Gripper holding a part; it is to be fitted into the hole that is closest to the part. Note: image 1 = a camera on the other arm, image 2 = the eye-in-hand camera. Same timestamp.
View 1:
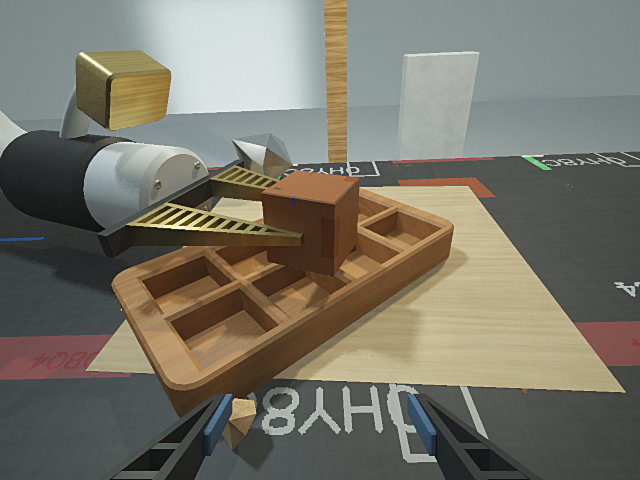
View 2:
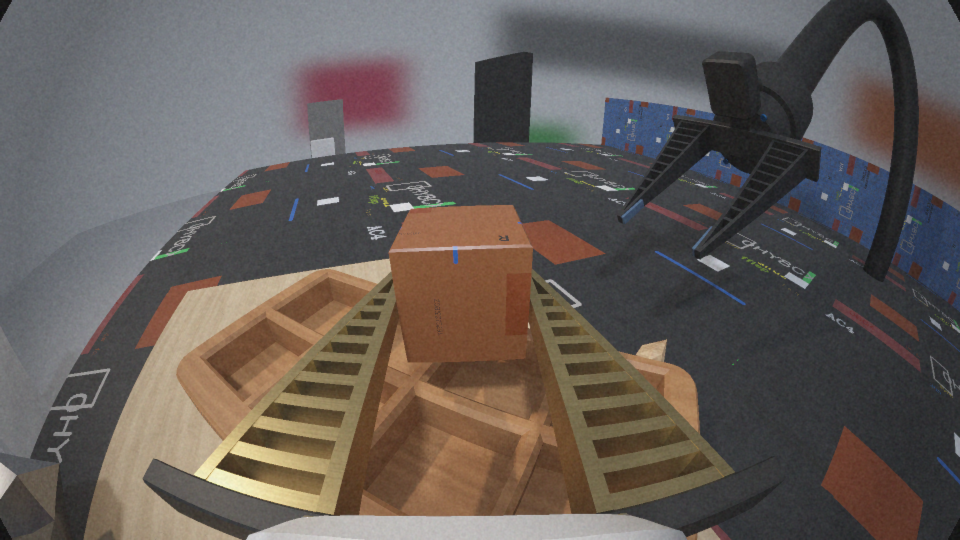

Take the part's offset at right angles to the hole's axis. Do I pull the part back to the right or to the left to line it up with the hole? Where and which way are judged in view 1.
left
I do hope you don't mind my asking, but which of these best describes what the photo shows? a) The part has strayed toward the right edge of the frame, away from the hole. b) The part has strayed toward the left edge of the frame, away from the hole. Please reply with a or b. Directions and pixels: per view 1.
a
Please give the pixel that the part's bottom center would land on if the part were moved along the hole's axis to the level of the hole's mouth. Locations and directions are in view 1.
(315, 270)
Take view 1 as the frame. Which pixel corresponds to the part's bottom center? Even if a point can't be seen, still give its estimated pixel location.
(314, 252)
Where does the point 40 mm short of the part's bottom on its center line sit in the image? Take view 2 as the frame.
(461, 223)
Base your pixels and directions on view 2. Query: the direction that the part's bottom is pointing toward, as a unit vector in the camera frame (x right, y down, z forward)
[0.02, 0.89, 0.46]
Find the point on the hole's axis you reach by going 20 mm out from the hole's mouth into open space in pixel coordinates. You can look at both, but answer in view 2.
(500, 319)
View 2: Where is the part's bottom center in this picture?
(466, 327)
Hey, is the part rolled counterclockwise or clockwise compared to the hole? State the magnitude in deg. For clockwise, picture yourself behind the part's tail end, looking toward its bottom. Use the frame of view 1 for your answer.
counterclockwise, 27 degrees
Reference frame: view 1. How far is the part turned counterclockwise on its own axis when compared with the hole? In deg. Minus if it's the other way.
27
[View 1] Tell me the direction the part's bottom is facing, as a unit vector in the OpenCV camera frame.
[0.01, 0.88, 0.48]
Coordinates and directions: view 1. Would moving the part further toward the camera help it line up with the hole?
Yes
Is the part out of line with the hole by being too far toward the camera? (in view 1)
No
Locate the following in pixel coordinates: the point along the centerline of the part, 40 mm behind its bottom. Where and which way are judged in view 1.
(312, 184)
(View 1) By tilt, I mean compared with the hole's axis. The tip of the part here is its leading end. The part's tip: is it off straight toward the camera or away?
Toward, by 2°.
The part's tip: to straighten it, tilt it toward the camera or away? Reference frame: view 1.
Away, by 2°.
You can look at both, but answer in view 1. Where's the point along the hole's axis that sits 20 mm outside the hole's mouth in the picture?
(295, 250)
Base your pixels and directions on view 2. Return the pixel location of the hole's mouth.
(497, 361)
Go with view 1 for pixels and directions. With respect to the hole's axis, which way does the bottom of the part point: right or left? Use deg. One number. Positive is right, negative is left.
-2
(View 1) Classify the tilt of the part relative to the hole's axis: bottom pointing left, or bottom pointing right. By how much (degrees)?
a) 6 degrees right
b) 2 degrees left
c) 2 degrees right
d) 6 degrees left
b
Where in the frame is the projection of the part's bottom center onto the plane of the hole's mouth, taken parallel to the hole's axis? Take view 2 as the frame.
(466, 353)
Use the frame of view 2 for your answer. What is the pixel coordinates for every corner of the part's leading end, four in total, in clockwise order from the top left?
(421, 302), (510, 298), (523, 358), (410, 362)
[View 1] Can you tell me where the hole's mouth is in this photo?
(298, 280)
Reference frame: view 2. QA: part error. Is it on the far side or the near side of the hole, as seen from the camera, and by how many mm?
Far side, 4.4 mm
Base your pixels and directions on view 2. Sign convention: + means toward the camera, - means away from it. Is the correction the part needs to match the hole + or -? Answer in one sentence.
The correction is +.
